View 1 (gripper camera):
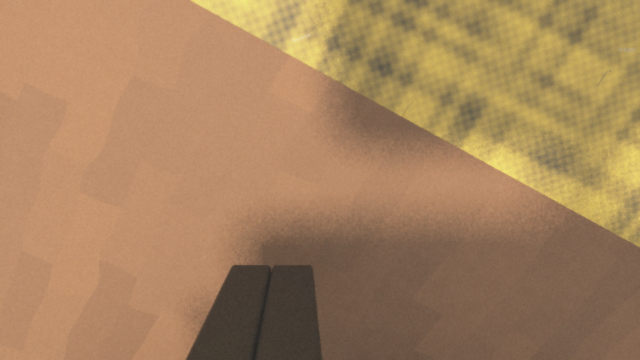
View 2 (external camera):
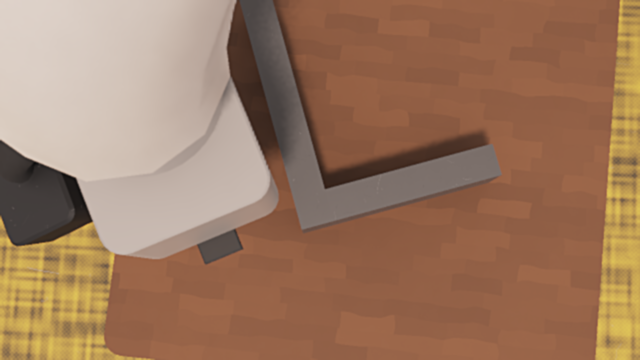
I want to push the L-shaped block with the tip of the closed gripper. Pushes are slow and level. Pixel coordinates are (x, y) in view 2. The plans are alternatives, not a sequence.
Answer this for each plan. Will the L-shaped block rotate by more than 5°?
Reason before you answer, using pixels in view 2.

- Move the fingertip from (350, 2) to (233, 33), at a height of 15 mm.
Center of mass: (337, 143)
Looking along the push, its line passes 70 mm right of the center of mass.
Pushing on the right turns it counterclockwise.
Answer: Yes.

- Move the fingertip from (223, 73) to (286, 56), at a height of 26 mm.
Center of mass: (337, 143)
Looking along the push, its line passes 48 mm left of the center of mass.
Pushing on the left turns it clockwise.
Answer: Yes.

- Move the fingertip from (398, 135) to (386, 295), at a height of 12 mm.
Center of mass: (337, 143)
Looking along the push, its line passes 31 mm left of the center of mass.
Pushing on the left turns it clockwise.
Answer: Yes.

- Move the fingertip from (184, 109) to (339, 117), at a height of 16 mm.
Center of mass: (337, 143)
Looking along the push, its line passes 14 mm left of the center of mass.
Pushing on the left turns it clockwise.
Answer: Yes.

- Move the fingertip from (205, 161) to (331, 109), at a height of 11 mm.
Center of mass: (337, 143)
Looking along the push, its line passes 19 mm left of the center of mass.
Pushing on the left turns it clockwise.
Answer: Yes.
